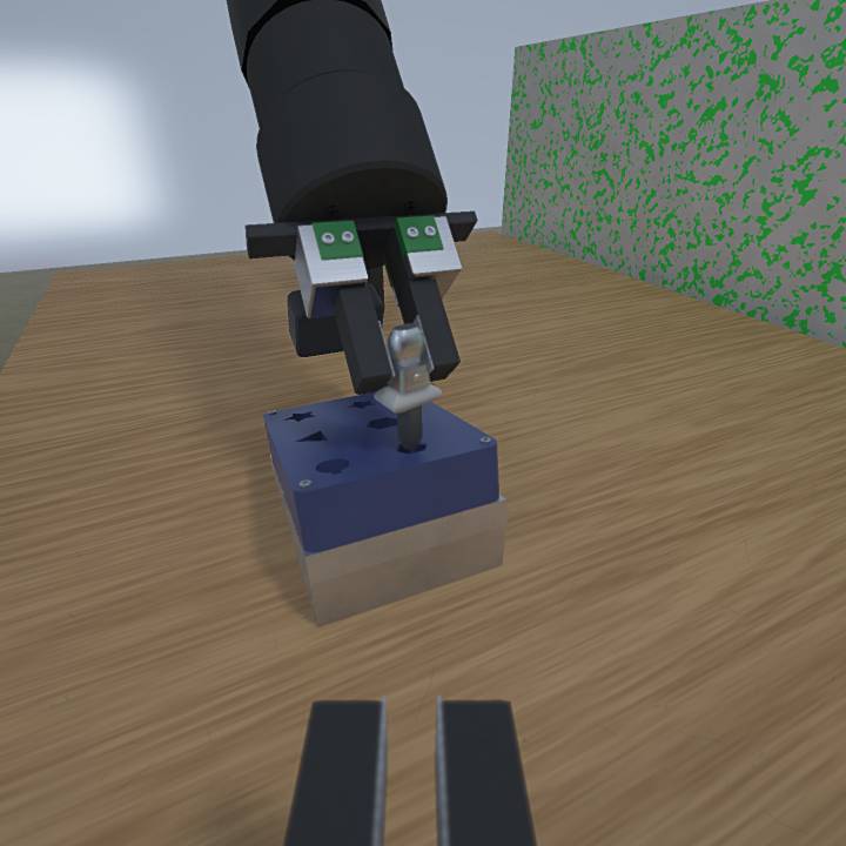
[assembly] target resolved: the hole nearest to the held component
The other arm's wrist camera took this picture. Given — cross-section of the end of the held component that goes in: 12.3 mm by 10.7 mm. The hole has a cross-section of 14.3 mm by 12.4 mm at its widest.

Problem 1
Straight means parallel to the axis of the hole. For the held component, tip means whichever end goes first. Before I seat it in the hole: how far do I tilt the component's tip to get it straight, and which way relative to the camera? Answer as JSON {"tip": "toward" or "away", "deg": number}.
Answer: {"tip": "toward", "deg": 10.4}
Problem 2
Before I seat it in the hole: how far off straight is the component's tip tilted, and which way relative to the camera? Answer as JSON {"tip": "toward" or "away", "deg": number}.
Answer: {"tip": "away", "deg": 10.4}
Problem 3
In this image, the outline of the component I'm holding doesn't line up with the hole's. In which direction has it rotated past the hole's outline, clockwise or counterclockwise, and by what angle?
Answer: Counterclockwise, 12.4°.
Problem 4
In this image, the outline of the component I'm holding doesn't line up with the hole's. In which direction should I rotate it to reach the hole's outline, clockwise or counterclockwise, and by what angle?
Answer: Clockwise, 12.4°.
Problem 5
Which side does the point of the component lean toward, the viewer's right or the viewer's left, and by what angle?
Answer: The viewer's left, 3.0°
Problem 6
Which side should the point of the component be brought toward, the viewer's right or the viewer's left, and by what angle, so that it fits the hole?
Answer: The viewer's right, 3.0°
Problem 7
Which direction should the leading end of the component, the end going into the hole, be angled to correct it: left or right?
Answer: right
